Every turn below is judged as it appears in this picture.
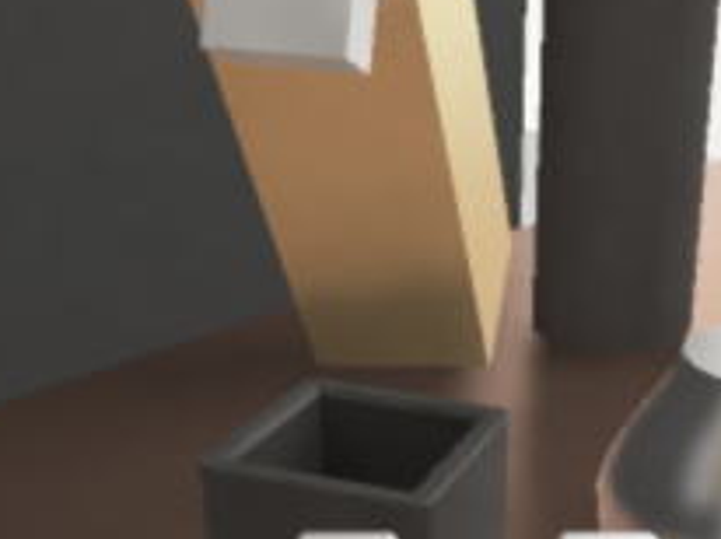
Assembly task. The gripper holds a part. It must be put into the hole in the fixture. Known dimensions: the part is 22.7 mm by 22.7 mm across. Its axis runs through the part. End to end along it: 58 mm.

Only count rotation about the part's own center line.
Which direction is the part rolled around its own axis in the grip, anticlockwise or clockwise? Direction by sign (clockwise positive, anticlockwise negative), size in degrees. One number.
+4
